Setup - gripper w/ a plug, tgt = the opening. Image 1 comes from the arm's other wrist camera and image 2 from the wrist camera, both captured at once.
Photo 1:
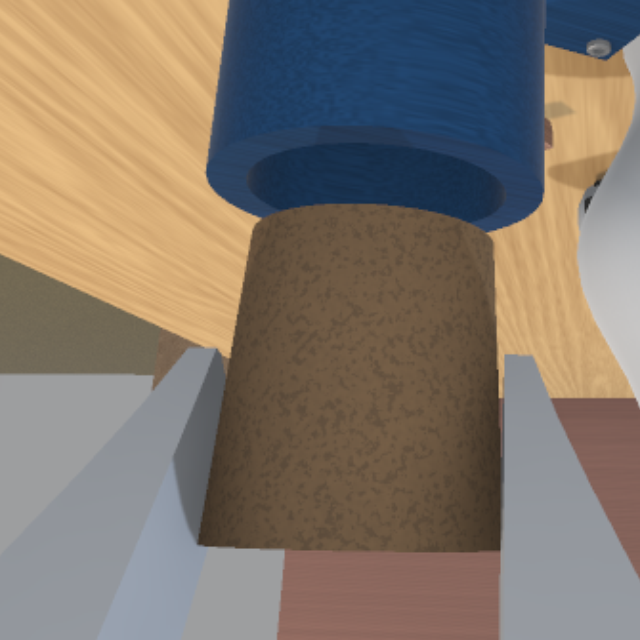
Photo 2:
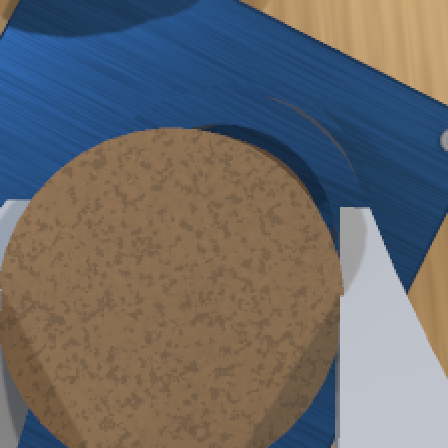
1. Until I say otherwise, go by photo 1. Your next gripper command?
It's lined up and straight, so slide it straight in.
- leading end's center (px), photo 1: [374, 242]
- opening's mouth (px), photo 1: [378, 192]
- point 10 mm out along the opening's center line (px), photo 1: [373, 268]
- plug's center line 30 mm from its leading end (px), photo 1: [357, 495]
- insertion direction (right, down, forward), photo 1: [0.02, -0.94, 0.33]
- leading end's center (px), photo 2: [213, 249]
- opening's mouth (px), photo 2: [219, 240]
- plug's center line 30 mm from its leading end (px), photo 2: [179, 290]
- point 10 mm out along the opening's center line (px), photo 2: [210, 250]
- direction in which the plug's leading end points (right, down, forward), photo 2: [-0.01, 0.07, 1.00]
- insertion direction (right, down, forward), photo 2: [-0.01, 0.07, 1.00]
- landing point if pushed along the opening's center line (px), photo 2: [219, 242]
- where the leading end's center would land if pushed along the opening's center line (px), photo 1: [378, 192]
